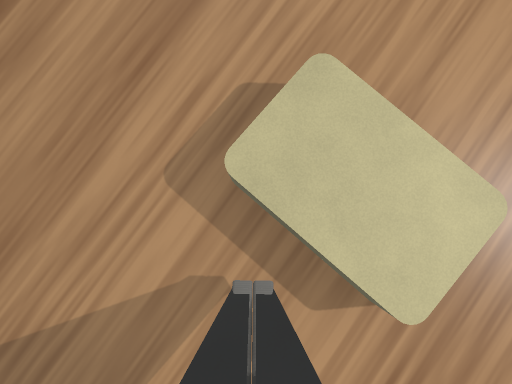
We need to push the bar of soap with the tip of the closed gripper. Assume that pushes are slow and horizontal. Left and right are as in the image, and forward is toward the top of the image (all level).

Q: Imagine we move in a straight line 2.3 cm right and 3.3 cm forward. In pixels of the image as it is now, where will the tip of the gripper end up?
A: (313, 200)

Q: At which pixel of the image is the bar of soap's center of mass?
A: (353, 187)

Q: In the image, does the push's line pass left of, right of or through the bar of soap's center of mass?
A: Left of it

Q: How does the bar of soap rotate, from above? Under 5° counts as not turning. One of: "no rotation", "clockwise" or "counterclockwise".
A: clockwise

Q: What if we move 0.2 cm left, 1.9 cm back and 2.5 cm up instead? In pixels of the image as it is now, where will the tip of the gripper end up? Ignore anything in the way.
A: (244, 374)

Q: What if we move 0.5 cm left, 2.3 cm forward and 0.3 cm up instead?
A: (239, 226)

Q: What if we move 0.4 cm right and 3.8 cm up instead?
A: (267, 318)

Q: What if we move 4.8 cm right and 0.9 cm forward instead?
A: (380, 262)
